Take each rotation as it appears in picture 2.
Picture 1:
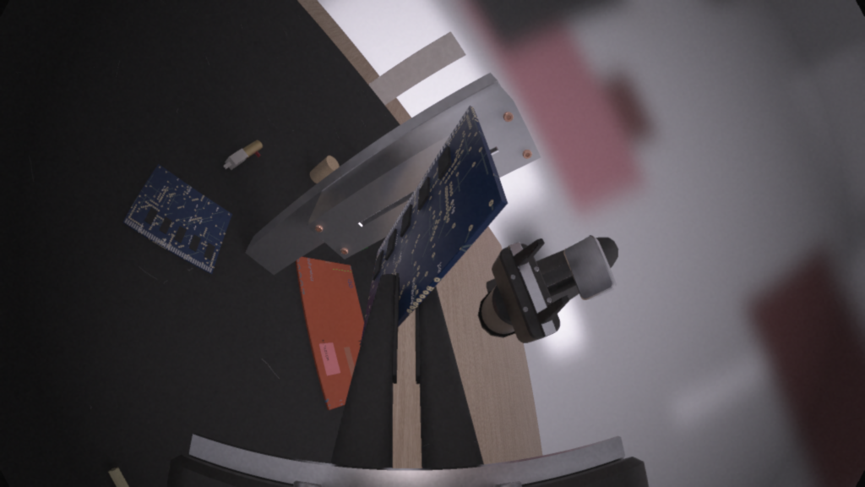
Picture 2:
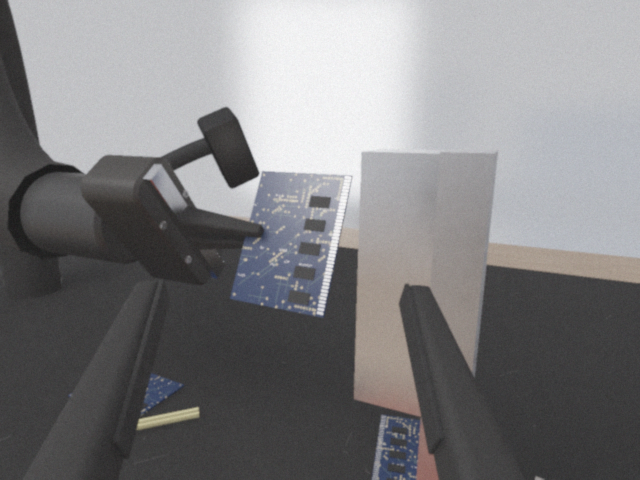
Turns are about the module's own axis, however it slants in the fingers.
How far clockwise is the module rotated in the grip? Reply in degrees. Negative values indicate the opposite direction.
-25
